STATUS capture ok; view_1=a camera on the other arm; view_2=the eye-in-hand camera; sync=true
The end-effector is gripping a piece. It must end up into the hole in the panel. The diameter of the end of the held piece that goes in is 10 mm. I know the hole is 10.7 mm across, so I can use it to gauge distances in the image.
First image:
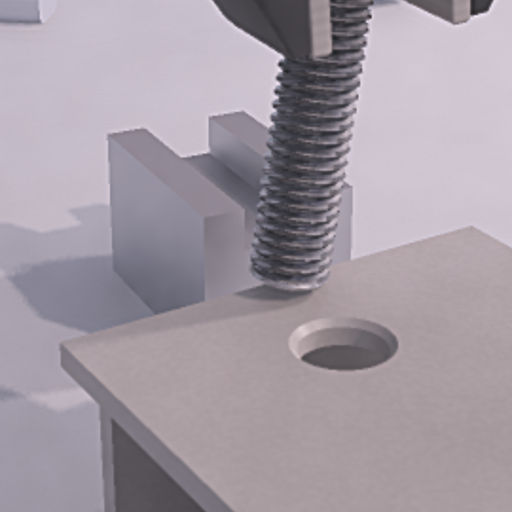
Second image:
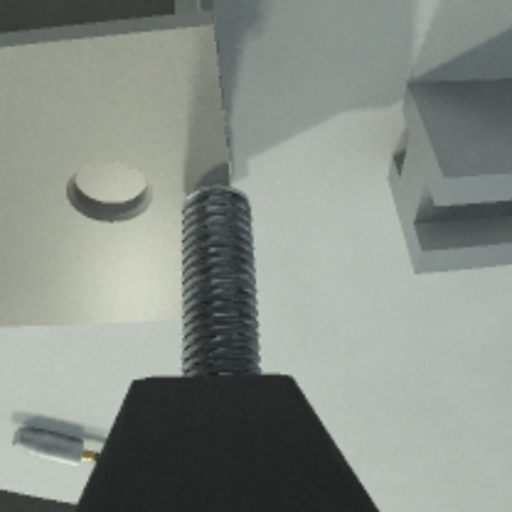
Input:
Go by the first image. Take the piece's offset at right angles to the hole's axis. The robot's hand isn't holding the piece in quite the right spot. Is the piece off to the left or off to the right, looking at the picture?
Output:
It's off to the left.
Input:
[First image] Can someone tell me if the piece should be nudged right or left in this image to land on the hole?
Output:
It should be nudged right.
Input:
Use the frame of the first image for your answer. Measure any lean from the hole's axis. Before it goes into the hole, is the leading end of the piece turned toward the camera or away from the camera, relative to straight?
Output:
toward
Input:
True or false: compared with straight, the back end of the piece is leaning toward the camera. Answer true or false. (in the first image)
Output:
false
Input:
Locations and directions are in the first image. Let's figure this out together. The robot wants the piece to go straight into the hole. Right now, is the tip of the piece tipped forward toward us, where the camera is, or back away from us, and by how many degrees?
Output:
Forward toward us, 4 degrees.
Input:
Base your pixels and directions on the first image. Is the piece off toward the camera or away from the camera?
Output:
away from the camera
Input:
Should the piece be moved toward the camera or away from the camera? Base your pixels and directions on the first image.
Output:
toward the camera
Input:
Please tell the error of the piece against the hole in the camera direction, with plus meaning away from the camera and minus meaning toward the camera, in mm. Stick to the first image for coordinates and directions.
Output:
+13.5 mm
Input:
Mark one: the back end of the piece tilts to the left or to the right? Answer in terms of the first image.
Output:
right
